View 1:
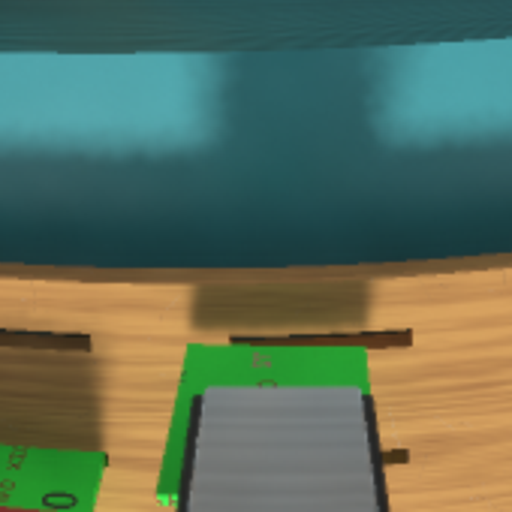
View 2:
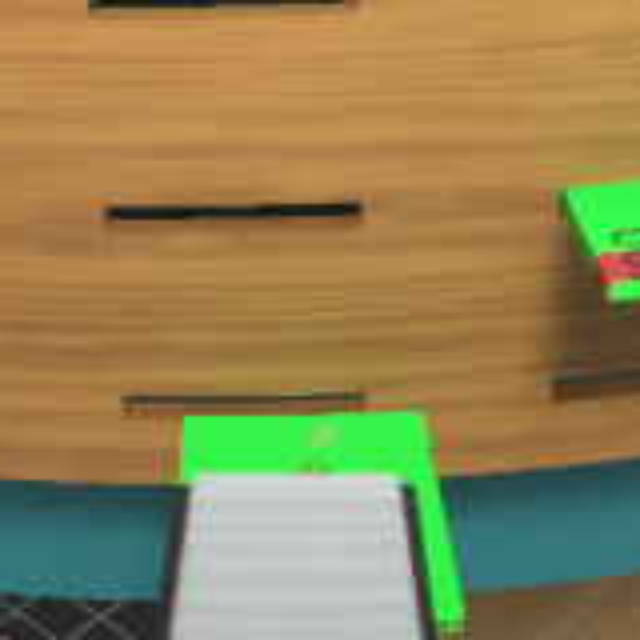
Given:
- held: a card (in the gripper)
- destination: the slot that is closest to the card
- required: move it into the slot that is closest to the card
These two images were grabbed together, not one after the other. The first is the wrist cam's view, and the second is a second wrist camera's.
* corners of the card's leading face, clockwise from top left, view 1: [187, 342], [365, 345], [365, 357], [188, 354]
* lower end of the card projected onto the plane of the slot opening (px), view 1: [276, 342]
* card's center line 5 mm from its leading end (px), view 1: [275, 371]
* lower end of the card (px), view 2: [303, 422]
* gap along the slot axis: 0.0023 m
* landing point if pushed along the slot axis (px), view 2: [303, 410]
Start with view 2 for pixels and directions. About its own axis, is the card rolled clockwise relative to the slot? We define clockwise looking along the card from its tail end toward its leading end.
yes
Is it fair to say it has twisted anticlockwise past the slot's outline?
No
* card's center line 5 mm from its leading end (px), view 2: [305, 450]
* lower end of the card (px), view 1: [276, 351]
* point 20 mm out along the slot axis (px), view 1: [327, 430]
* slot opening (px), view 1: [321, 343]
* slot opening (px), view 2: [244, 408]
